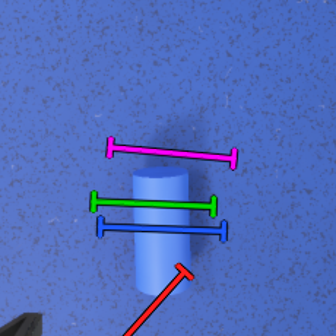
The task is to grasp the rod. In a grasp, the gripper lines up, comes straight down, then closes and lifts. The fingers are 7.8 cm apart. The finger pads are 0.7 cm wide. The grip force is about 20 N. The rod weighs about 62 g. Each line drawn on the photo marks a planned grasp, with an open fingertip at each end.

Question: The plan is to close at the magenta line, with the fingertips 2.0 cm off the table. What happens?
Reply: The fingers miss it, and close on air.
